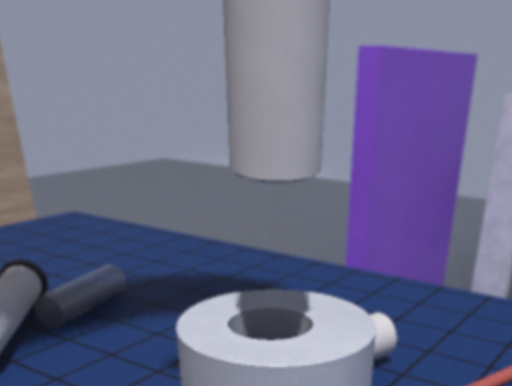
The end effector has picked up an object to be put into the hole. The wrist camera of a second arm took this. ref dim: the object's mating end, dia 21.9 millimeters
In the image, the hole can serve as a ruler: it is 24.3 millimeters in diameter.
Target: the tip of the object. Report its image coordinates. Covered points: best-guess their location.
(275, 171)
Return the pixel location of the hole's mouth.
(270, 323)
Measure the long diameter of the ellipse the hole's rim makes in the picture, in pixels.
86
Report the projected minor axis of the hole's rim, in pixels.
32
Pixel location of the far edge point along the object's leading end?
(275, 160)
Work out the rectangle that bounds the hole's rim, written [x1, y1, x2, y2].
[227, 308, 313, 340]
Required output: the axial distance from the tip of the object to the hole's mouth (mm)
41
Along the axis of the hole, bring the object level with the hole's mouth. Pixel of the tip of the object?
(275, 331)
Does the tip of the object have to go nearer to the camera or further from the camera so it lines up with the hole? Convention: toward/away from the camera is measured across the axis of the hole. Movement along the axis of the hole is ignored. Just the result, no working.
Further
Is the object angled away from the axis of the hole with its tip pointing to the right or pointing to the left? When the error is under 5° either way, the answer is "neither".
neither
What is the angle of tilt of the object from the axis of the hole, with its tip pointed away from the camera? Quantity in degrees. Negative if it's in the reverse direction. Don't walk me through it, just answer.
7
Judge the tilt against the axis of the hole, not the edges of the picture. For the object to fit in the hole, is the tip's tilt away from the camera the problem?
Yes
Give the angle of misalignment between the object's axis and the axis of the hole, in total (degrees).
7
